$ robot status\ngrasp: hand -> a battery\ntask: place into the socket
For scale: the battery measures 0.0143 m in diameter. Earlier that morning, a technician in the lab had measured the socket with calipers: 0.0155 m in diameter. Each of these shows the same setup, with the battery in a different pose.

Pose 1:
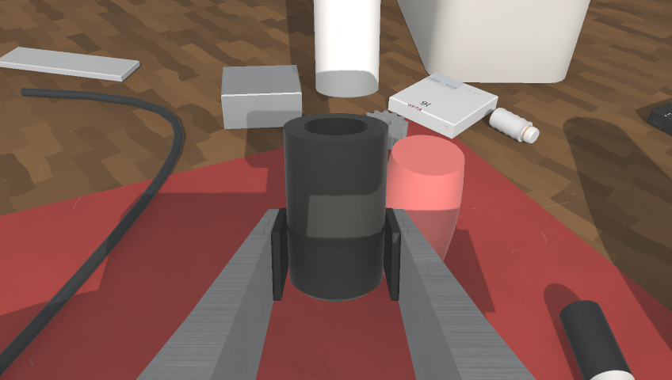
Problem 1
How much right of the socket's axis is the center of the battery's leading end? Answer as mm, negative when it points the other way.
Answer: 3

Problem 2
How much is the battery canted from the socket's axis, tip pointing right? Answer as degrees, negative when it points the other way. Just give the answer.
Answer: 0.6

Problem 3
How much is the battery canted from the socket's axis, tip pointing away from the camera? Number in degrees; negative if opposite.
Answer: 3.9
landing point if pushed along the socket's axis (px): [346, 126]

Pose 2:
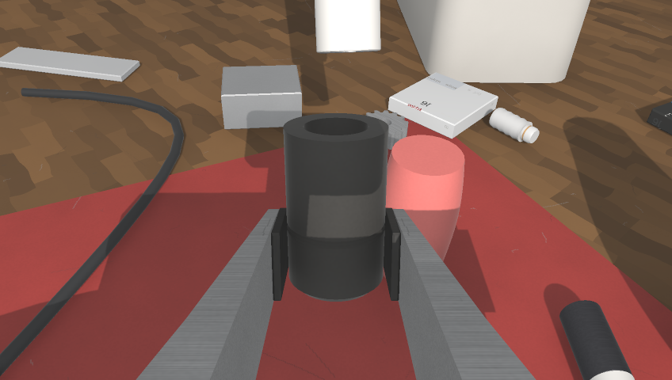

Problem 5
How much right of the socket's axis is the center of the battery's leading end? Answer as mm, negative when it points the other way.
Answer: 3

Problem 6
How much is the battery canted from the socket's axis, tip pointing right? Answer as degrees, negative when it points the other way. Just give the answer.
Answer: 2.1

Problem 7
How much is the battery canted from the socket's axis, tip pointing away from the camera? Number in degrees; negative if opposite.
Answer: -8.6
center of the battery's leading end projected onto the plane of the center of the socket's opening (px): [348, 126]

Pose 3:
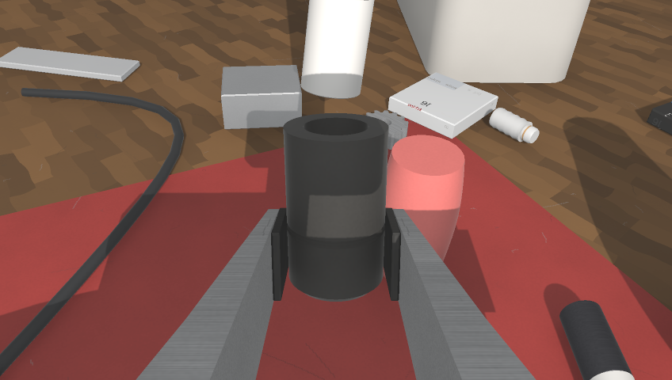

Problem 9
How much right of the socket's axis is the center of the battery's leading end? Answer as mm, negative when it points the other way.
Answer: -1

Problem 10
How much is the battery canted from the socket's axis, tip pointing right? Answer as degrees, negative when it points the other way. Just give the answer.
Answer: -7.3

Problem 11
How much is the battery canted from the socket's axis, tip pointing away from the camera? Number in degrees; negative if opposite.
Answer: 4.2
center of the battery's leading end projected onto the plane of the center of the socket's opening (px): [330, 120]

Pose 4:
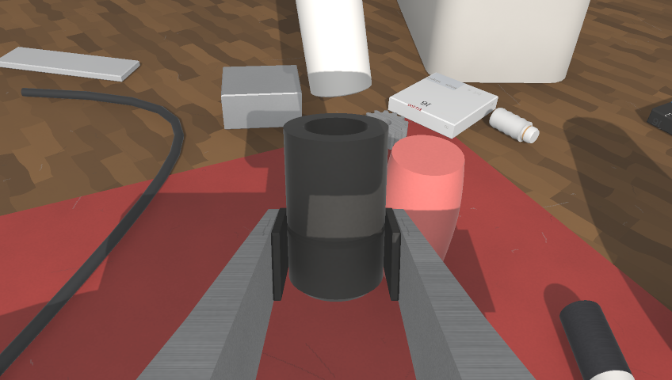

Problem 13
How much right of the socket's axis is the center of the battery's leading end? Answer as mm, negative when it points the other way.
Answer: 1

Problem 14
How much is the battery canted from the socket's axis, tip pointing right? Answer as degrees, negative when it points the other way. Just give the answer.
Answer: 8.1

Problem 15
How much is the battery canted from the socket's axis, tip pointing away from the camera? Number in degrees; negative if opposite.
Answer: 1.8
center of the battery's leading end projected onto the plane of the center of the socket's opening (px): [341, 124]

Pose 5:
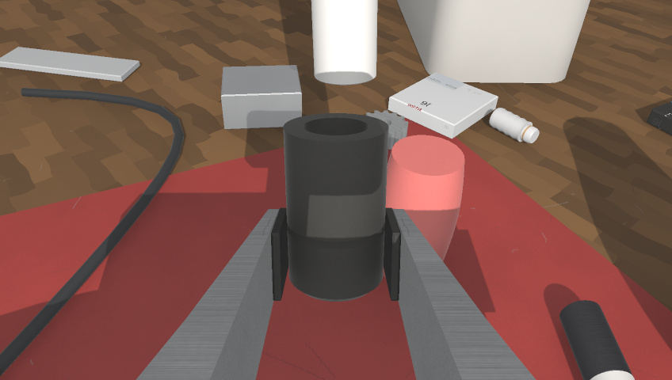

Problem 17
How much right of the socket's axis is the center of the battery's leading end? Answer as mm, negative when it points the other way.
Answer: 2

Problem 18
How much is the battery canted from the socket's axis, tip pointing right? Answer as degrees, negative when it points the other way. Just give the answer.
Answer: 1.2

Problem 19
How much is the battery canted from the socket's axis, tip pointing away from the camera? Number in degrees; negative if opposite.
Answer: 6.7
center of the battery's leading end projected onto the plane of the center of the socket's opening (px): [345, 124]

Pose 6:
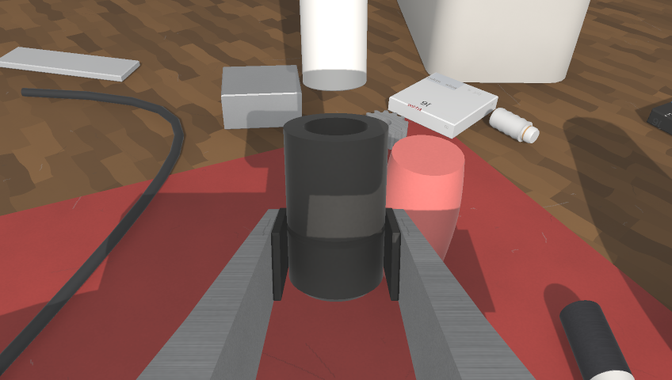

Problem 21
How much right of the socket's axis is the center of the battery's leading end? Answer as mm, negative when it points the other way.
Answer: 0

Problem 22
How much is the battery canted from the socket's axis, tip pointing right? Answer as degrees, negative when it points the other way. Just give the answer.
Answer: 0.7

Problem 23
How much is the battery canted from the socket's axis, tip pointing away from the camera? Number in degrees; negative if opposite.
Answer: 4.4
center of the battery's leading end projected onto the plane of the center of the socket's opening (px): [334, 128]
